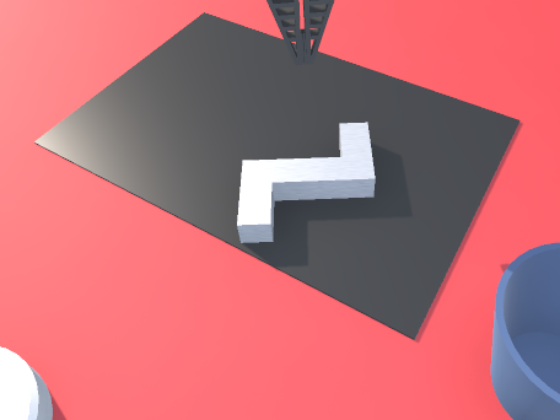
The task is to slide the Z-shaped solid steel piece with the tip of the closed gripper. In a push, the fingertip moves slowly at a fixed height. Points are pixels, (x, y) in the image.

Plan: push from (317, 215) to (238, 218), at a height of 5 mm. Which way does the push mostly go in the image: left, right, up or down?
left

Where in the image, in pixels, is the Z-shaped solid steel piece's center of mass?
(308, 178)

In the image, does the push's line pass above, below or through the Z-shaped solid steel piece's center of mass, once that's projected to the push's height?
Below it

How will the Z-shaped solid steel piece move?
It slides, and turns clockwise by about 15° (seen from above).
